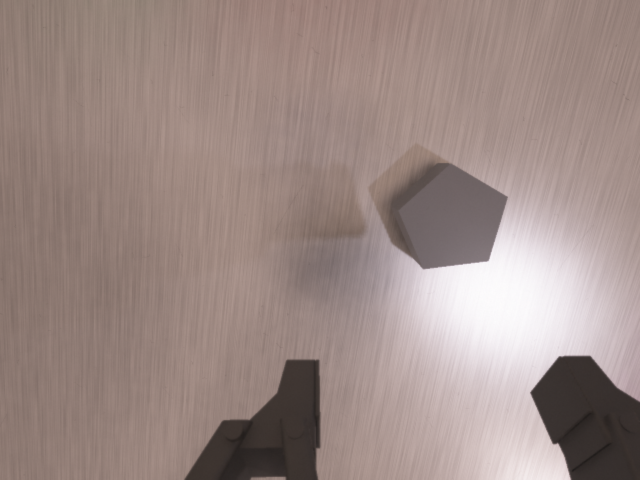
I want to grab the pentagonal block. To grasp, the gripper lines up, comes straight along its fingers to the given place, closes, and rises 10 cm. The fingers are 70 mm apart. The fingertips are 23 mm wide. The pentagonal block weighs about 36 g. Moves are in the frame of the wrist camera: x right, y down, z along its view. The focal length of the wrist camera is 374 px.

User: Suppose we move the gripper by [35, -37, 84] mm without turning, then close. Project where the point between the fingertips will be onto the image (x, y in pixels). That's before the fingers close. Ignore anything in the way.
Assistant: [450, 251]

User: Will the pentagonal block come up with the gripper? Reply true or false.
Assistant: true
